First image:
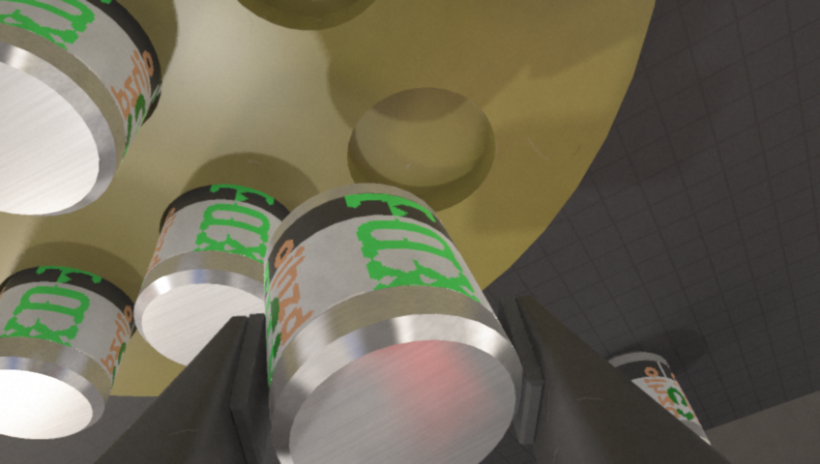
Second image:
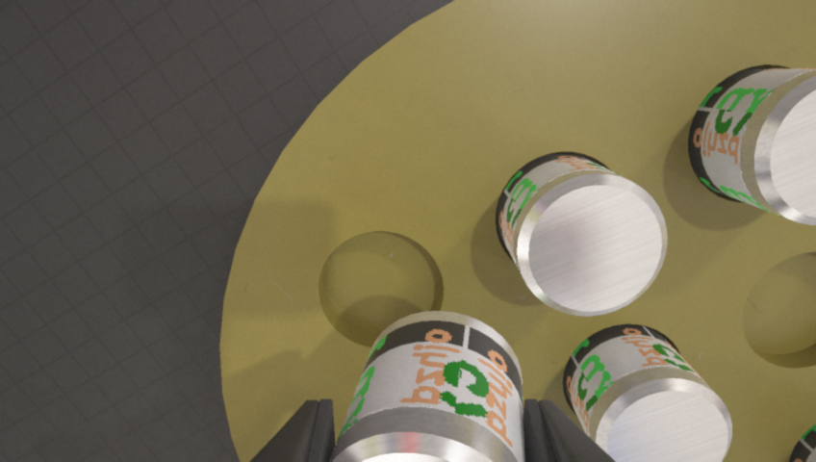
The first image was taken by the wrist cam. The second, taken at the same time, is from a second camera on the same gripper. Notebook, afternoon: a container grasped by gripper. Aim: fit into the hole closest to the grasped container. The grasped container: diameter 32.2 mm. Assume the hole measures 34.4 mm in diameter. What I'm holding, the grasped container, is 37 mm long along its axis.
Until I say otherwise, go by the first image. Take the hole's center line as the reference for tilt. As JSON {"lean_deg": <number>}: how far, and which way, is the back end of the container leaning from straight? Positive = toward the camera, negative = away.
{"lean_deg": 8}
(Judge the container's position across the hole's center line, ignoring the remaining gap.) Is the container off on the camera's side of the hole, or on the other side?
the camera's side
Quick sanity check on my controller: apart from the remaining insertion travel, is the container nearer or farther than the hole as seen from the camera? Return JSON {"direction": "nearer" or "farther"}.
{"direction": "nearer"}
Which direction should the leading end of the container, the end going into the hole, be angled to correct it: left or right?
right
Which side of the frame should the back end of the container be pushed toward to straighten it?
Left
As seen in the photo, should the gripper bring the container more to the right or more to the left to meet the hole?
It should bring it more to the right.
